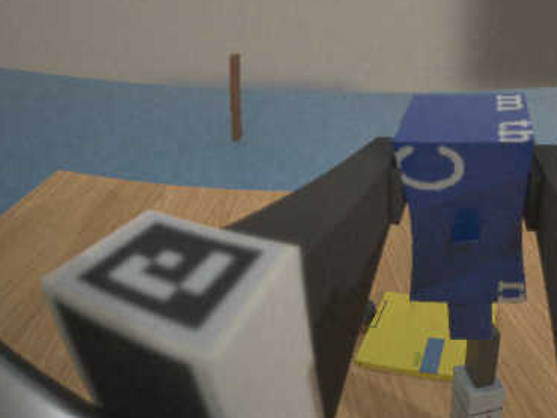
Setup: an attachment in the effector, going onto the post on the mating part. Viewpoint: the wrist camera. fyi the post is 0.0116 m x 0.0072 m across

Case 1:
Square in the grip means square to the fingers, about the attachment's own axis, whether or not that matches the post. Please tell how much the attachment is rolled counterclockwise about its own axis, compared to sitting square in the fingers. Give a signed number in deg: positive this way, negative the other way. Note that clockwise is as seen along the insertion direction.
-1

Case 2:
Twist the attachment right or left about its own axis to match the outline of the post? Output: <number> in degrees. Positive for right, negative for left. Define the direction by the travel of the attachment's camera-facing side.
23

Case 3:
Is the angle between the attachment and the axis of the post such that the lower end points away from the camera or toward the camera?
Away

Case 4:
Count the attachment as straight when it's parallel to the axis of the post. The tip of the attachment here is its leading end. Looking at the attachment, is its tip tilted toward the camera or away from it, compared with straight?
away

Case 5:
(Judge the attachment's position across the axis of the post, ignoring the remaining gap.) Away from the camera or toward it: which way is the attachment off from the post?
toward

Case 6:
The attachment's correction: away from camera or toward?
Away from the camera.

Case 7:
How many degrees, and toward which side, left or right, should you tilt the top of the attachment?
4 degrees, right

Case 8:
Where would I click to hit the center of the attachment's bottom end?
[471, 321]

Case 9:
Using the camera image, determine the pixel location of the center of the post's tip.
[484, 326]

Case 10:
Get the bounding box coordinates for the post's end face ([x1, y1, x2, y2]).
[468, 315, 500, 338]

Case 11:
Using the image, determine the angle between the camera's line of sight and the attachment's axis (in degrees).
42°

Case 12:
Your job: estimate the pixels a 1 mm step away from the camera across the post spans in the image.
1.8

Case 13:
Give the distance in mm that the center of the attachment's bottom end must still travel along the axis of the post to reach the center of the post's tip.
14.5 mm

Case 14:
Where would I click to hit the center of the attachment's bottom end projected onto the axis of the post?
[487, 296]

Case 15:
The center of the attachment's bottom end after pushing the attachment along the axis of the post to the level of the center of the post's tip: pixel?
[469, 352]

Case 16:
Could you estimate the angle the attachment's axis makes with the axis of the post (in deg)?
8°
